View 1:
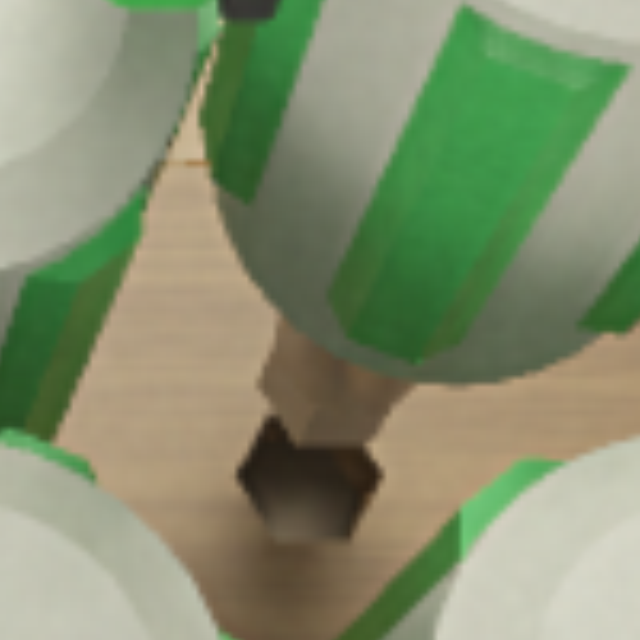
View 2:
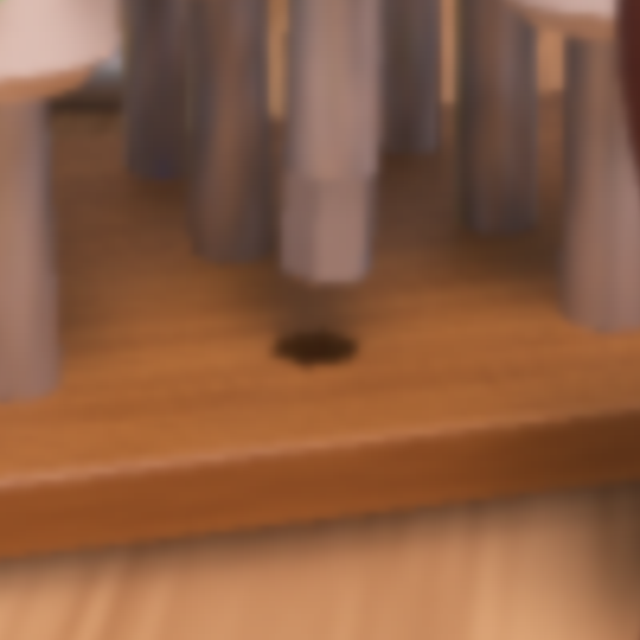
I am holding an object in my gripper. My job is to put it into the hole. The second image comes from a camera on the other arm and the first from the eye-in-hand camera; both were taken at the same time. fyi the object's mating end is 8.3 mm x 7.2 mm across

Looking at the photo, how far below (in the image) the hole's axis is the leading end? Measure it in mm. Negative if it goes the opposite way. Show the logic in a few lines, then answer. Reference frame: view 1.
Leading end at (329, 385), hole at (309, 475)
Gap along the axis ≈ 8.6 mm
Pushed straight in, it lands at (303, 422)
Its miss has a component of 53.0 px up in the image
Scale that way ≈ 16.6 px/mm
Offset = 53.0 / 16.6 = 3.2 mm
Final answer: -3.2
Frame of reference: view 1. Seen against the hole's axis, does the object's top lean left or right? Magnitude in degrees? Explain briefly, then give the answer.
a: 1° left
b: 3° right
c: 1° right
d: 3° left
Leading end at (329, 385)
50 mm back along its center line: (474, 100)
If it were straight, that would be at (533, 88)
The difference has a component of 59.0 px left
At about 23.06 px/mm, that's 59.0 / 23.06 = 2.6 mm
Its top leans asin(2.6 / 50) = 3° that way, so its leading end points right
Final answer: d
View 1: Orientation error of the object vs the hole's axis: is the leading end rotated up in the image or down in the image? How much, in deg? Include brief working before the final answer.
Leading end at (329, 385)
50 mm back along its center line: (474, 100)
If it were straight, that would be at (533, 88)
The difference has a component of 11.6 px down in the image
At about 21.89 px/mm, that's 11.6 / 21.89 = 0.5 mm
Its top leans asin(0.5 / 50) = 1° that way, so its leading end points up in the image
Final answer: up, 1°
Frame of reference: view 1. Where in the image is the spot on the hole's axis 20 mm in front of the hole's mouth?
(373, 388)
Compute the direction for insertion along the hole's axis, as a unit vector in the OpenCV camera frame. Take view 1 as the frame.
[-0.02, 0.31, 0.95]
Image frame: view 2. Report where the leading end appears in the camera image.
(326, 272)
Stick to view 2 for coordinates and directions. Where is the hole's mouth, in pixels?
(315, 348)
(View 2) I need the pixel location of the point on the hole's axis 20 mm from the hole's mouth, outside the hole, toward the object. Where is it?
(311, 140)
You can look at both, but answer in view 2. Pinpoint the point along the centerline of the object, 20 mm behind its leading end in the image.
(333, 56)
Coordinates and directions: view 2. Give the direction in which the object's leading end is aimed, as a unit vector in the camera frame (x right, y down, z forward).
[0.01, 0.97, 0.24]
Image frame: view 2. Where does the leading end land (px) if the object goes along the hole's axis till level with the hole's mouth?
(327, 361)
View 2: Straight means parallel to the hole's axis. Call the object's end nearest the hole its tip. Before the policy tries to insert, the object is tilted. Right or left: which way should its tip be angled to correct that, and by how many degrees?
Right, 3 degrees
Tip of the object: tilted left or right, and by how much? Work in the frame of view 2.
Left by 3°
